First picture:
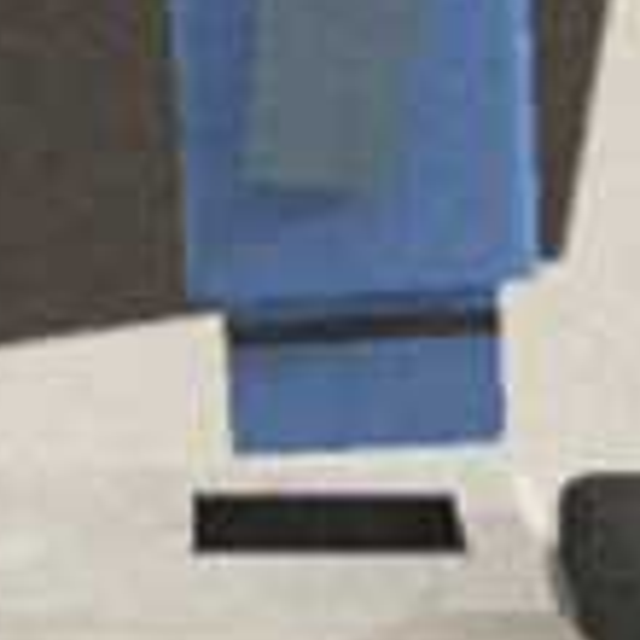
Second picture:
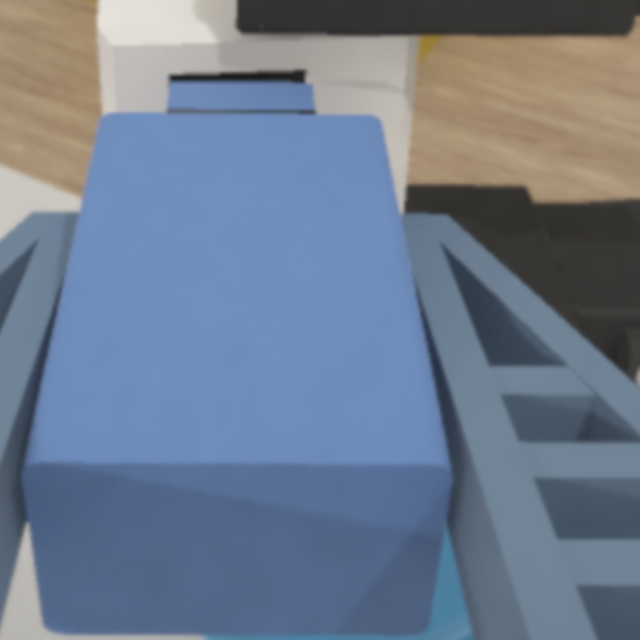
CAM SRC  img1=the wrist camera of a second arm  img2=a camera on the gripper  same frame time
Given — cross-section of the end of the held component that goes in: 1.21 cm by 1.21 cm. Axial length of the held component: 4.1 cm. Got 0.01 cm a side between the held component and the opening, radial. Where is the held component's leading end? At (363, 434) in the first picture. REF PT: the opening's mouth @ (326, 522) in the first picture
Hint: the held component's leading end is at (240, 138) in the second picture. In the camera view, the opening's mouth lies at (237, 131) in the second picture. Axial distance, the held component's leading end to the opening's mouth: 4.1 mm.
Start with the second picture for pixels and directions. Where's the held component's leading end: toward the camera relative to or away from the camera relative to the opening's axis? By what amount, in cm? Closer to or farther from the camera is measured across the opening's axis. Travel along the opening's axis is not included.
0.16 cm toward
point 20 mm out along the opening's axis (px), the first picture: (328, 83)
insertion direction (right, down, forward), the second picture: [-0.09, -0.46, 0.88]
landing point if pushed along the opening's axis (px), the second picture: (237, 115)
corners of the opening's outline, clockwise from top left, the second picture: (168, 73), (306, 69), (302, 185), (171, 190)
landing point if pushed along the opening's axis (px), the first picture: (363, 522)
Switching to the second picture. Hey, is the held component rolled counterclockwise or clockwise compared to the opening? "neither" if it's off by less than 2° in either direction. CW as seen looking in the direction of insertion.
neither
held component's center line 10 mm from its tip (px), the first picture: (352, 213)
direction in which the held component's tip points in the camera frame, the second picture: [0.00, -0.51, 0.86]
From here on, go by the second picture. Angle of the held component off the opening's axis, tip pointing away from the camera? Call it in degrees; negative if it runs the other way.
-2
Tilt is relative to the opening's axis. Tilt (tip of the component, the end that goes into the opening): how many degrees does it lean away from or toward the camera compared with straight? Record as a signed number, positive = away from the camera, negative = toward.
-2°
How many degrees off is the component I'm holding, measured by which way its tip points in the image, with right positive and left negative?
5°
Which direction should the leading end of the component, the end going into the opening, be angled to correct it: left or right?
left
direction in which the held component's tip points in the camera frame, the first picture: [0.06, 0.99, 0.16]
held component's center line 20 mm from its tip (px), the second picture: (239, 293)
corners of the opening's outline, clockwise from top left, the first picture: (193, 491), (454, 491), (471, 555), (190, 556)
